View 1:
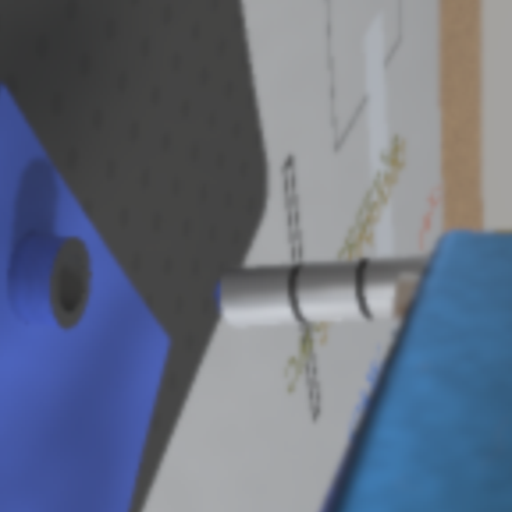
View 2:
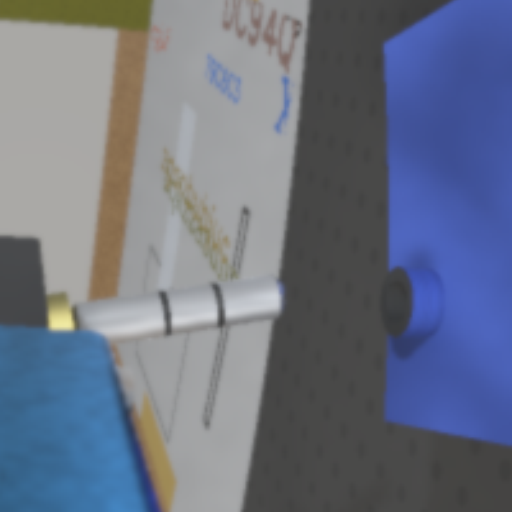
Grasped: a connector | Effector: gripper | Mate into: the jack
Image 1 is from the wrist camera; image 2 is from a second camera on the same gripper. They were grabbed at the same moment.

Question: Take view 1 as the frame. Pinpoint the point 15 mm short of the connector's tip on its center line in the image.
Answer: (352,289)
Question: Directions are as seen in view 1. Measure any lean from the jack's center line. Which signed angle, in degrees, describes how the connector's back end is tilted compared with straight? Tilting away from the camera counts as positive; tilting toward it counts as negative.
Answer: -7.2°
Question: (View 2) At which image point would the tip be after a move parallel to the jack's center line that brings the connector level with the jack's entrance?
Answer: (393,298)
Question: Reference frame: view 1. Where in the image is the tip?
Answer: (225,297)
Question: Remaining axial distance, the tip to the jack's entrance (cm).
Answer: 1.85 cm
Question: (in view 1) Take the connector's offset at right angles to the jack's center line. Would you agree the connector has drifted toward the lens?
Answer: No
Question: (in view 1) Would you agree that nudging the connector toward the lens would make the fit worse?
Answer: No
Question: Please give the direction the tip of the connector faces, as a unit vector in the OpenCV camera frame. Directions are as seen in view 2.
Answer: [0.99, -0.14, 0.03]
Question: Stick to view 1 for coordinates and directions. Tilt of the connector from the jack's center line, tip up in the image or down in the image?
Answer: Down
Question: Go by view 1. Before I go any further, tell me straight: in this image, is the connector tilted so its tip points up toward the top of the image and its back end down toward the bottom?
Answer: No
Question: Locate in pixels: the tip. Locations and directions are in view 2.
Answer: (279,295)
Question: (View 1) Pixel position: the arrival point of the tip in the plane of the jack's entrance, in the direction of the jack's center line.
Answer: (74,278)
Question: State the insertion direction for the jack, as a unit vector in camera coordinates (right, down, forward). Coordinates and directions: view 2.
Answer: [0.99, 0.05, 0.10]
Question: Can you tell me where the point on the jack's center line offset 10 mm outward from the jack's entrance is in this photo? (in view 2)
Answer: (336,300)
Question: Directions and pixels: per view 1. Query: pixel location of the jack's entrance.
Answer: (70,283)
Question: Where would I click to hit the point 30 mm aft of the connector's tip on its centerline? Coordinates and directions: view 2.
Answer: (71,327)
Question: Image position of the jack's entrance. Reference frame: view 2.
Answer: (396,302)
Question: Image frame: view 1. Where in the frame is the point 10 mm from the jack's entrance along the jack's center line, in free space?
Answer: (150,293)
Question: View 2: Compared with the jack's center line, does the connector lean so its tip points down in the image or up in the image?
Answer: Up
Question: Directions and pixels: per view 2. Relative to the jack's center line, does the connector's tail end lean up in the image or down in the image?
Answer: Down
